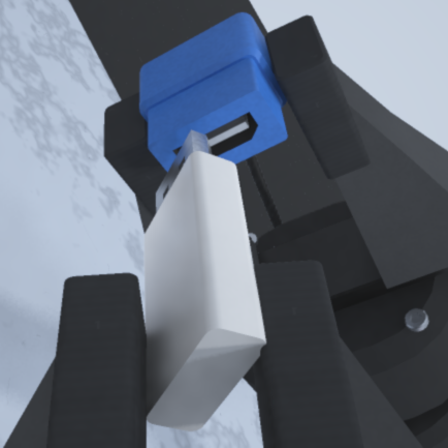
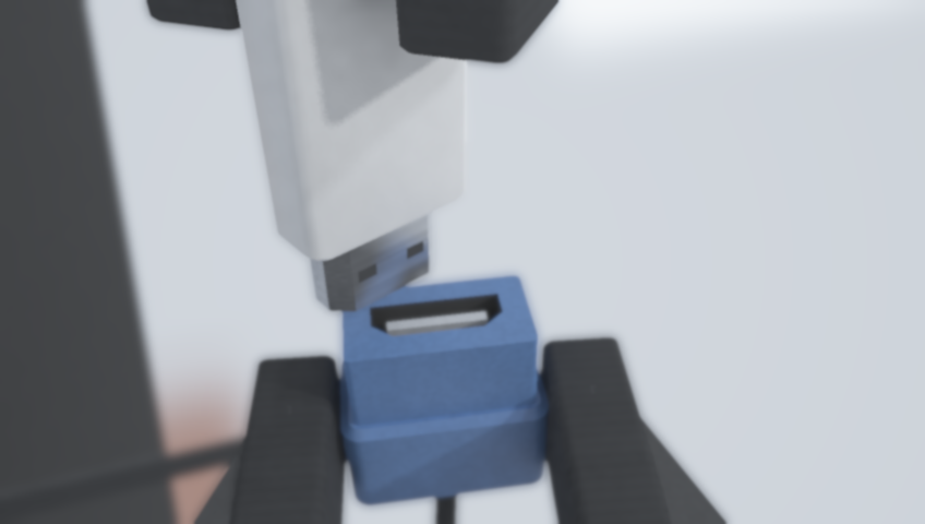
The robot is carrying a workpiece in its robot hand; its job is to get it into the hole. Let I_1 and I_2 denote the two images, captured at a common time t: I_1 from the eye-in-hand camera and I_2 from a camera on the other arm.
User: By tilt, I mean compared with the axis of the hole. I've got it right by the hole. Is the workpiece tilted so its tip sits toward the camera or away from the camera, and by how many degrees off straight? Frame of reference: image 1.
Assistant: Tip away from the camera, 1.9°
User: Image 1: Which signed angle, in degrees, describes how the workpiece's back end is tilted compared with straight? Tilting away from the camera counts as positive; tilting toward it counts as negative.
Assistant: -1.9°
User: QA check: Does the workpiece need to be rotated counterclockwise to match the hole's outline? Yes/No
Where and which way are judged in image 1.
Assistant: No
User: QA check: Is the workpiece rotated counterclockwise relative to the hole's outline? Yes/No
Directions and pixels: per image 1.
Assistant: Yes
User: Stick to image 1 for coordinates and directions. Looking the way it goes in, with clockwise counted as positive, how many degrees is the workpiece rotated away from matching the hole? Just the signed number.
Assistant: -33.8
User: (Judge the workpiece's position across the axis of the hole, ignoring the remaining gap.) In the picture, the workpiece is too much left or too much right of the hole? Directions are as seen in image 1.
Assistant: Too much left
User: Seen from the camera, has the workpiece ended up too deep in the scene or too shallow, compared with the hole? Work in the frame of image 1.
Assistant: Too deep
